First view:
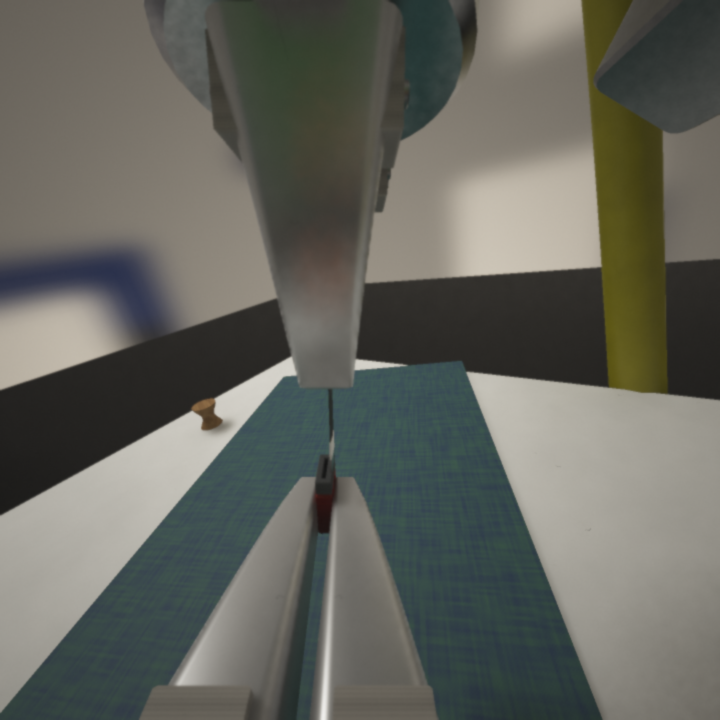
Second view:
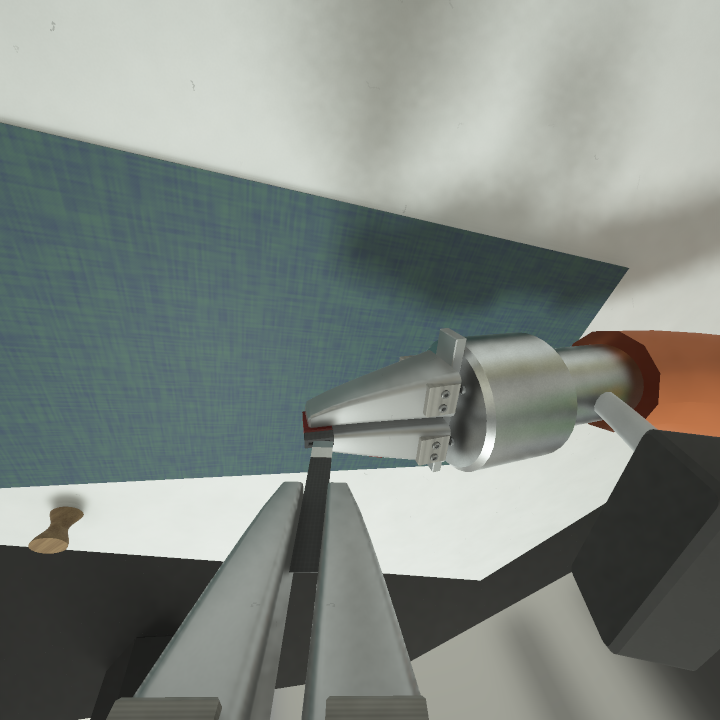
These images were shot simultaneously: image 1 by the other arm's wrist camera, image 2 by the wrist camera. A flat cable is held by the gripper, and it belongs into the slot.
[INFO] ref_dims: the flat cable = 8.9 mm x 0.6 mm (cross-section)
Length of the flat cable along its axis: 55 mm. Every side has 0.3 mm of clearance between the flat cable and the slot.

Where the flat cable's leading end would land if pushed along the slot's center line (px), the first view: (332, 470)
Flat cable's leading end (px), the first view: (332, 464)
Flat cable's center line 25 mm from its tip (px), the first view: (330, 391)

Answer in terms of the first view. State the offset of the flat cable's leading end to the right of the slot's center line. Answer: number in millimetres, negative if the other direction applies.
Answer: 2.4

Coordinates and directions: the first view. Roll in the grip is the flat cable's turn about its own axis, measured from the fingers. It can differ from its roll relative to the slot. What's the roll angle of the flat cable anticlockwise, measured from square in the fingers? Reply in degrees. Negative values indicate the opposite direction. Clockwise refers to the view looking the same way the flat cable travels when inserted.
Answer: 0.0
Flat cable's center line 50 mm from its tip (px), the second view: (307, 554)
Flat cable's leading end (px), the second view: (323, 441)
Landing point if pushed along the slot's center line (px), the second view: (322, 437)
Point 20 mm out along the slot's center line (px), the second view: (324, 475)

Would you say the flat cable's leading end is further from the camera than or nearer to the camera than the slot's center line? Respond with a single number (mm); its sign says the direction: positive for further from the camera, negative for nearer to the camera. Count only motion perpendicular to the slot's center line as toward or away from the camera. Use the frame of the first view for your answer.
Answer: -1.9

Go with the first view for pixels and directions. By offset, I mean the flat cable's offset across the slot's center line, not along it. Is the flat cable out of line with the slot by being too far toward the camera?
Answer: Yes
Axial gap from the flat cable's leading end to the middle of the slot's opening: 2.6 mm

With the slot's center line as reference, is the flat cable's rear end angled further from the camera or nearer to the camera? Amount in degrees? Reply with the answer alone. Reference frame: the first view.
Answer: Further, 11.6°

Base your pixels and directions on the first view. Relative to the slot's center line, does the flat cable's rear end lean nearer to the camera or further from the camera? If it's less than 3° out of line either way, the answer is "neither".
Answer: Further
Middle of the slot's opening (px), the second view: (319, 442)
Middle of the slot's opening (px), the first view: (325, 467)

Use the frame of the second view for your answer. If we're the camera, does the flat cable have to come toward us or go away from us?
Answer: away from us
